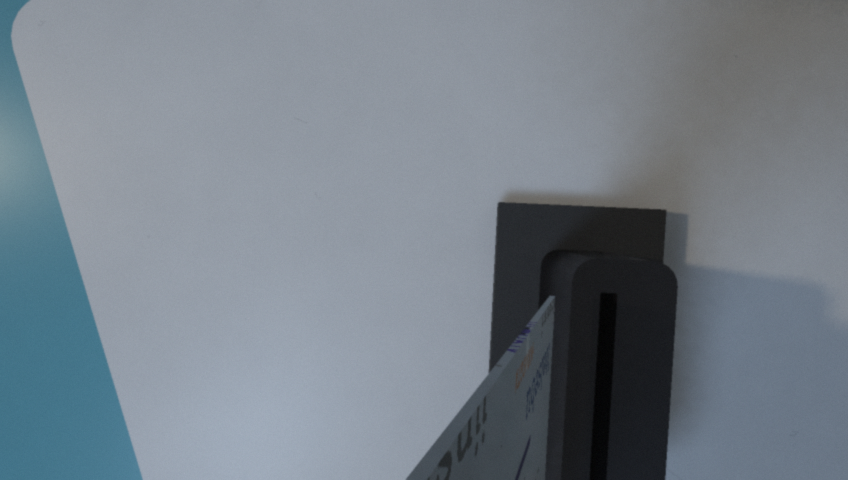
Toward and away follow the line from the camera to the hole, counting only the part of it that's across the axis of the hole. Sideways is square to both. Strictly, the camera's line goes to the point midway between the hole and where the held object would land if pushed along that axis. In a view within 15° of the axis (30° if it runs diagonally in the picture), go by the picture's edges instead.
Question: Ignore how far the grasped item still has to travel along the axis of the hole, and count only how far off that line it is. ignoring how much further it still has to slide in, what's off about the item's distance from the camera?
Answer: it's too close
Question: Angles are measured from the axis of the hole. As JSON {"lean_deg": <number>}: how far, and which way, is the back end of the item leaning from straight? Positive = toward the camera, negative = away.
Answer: {"lean_deg": 8}
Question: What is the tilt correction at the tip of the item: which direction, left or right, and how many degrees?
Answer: Left, 13°
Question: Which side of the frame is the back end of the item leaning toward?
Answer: Left
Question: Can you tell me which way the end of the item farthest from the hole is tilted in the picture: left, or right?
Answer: Left
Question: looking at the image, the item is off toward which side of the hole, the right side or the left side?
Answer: the left side
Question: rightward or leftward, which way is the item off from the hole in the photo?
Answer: leftward
